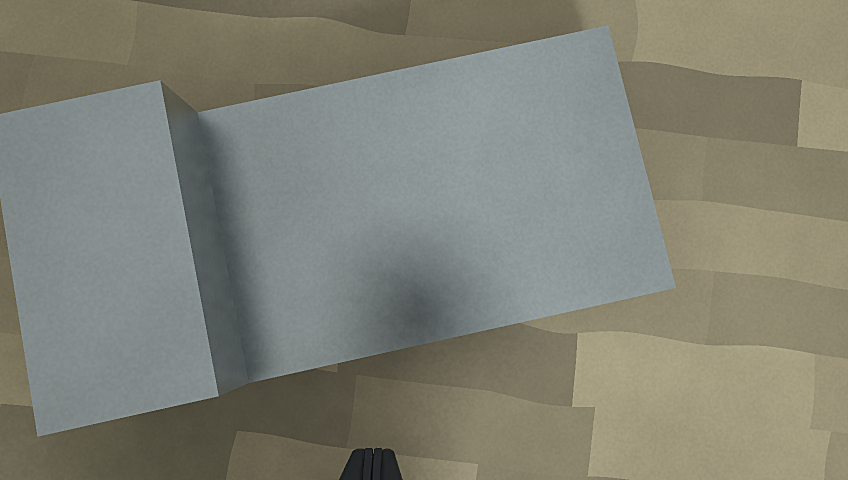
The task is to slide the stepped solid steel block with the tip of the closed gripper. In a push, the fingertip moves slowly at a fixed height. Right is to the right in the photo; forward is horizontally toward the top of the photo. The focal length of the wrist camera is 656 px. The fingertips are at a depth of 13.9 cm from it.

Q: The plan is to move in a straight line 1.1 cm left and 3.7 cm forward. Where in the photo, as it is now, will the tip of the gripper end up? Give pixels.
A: (326, 279)

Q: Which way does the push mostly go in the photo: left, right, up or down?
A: up

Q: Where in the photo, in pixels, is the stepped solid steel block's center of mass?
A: (309, 228)

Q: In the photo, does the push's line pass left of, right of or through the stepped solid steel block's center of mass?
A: Through it

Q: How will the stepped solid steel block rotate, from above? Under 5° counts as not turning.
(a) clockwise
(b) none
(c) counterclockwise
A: b
